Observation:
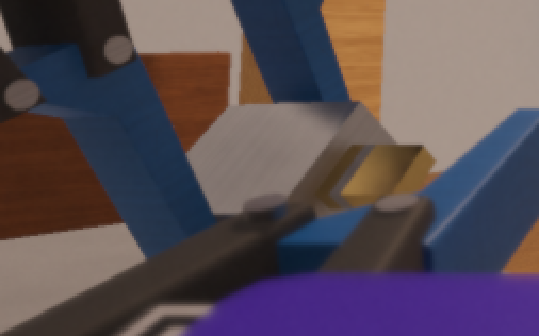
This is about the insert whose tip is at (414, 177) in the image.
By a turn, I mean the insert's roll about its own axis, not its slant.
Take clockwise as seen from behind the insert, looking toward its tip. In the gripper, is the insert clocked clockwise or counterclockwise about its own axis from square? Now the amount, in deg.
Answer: Clockwise, 19°
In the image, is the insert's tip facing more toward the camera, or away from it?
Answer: Toward
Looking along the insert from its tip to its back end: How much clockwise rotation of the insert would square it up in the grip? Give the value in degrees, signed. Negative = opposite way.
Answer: 19
